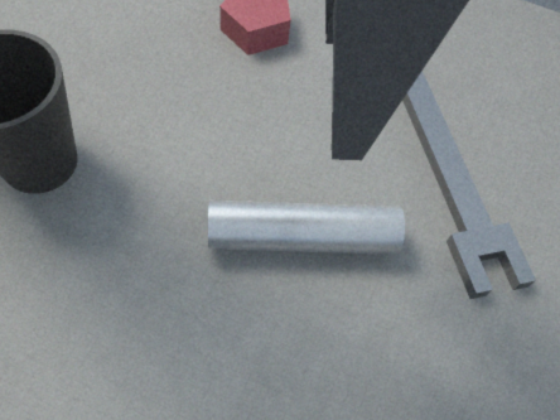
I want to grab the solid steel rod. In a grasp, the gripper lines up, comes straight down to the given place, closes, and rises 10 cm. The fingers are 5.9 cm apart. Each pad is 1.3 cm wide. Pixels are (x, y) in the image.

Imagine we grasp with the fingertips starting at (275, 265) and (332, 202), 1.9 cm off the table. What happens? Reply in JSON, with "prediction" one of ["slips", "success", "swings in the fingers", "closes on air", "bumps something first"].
{"prediction": "bumps something first"}
